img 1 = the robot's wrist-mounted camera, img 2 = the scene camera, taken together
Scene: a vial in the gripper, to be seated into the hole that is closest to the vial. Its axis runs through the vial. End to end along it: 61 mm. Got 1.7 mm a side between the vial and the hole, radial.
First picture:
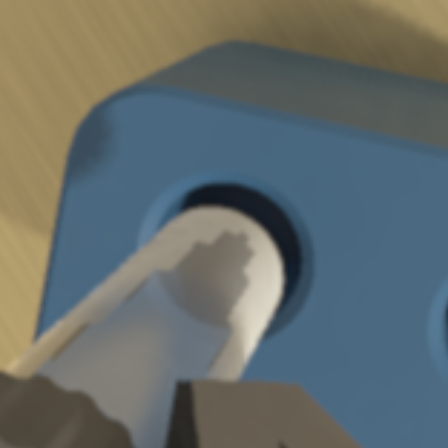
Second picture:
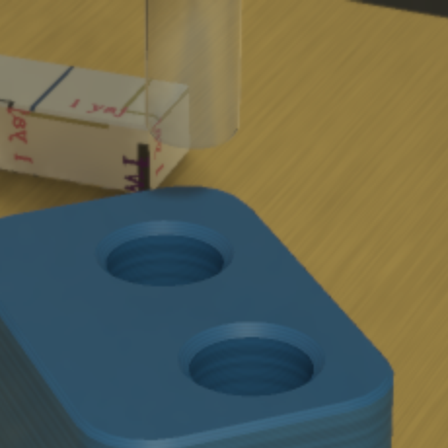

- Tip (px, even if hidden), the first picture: [215, 272]
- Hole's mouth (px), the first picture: [224, 258]
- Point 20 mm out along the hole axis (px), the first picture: [184, 316]
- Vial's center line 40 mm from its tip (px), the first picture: [92, 429]
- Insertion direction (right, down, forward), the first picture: [0.31, -0.09, 0.95]
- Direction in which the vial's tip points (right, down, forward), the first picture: [0.31, -0.06, 0.95]
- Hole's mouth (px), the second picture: [164, 252]
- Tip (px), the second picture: [192, 130]
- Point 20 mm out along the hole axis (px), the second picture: [161, 106]
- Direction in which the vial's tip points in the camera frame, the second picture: [-0.04, 0.80, 0.60]
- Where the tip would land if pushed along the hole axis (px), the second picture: [194, 253]
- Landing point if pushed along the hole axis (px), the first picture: [246, 229]
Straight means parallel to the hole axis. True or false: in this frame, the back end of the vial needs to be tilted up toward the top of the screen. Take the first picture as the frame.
False
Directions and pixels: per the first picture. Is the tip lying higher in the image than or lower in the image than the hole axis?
Higher
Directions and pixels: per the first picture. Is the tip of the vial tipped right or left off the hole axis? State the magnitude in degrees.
0 degrees
